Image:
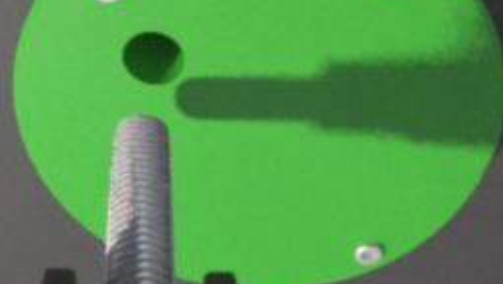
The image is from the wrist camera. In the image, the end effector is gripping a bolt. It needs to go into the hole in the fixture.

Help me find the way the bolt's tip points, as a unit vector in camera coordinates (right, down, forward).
[0.01, -0.59, 0.80]
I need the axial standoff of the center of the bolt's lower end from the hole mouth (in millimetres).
11 mm
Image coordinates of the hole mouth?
(153, 58)
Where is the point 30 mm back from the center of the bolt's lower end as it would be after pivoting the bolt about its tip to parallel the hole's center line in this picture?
(108, 267)
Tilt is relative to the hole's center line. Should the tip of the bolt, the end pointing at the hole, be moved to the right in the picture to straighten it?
Yes
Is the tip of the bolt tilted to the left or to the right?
The tip is tilted to the left.
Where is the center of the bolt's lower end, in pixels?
(142, 135)
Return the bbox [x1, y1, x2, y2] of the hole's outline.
[121, 31, 184, 85]
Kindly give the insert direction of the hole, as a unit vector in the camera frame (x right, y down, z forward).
[0.16, -0.60, 0.78]
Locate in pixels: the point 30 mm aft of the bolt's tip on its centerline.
(140, 267)
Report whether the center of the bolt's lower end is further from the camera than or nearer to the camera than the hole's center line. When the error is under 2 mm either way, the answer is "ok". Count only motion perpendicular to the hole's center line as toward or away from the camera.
further
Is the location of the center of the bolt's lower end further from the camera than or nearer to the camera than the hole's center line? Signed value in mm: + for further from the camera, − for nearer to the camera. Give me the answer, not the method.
9
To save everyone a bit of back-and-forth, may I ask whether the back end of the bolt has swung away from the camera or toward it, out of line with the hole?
Toward
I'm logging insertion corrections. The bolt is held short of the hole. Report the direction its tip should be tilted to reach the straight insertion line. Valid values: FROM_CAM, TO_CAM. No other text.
TO_CAM
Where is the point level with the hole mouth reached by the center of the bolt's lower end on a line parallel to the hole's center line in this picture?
(151, 98)
